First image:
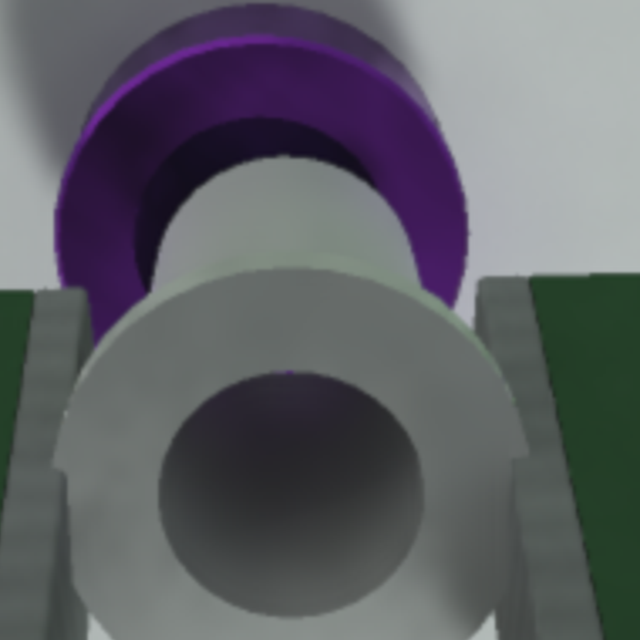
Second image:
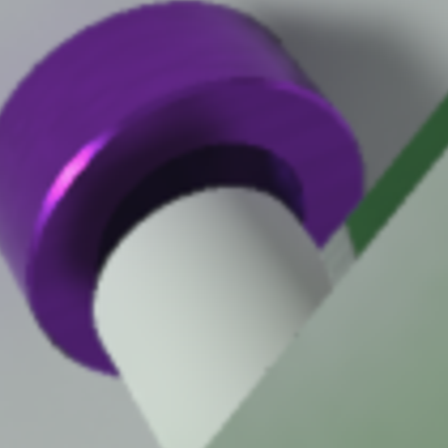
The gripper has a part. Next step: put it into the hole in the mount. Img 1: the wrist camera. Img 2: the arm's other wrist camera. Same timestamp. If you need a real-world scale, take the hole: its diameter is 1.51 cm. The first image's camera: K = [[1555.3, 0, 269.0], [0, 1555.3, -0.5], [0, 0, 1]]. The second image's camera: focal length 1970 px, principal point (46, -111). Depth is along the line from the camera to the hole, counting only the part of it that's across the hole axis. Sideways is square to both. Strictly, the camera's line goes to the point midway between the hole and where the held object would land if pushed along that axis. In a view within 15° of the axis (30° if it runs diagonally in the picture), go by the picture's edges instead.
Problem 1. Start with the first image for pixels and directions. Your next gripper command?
Shift the part 1.4 mm left and 1.2 mm towards the camera. Then slide it straight in.
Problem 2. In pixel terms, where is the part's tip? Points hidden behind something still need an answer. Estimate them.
(285, 282)
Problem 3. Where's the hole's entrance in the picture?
(261, 240)
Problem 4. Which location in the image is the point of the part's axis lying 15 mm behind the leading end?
(288, 397)
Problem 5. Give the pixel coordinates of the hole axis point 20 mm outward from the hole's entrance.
(260, 385)
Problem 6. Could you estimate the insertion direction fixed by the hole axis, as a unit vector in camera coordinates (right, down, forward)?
[0.00, -0.18, 0.98]
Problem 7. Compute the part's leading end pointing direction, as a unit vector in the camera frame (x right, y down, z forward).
[0.00, -0.18, 0.98]
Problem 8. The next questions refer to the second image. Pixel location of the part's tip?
(200, 282)
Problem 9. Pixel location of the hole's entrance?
(202, 237)
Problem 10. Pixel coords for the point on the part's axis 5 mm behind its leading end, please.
(232, 331)
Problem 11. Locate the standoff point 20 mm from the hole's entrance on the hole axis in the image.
(342, 445)
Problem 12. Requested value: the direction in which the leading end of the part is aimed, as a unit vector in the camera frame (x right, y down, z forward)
[-0.34, -0.45, 0.82]
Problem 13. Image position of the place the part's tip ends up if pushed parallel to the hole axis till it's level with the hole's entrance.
(177, 247)
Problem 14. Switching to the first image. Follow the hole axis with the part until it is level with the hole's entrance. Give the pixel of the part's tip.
(284, 259)
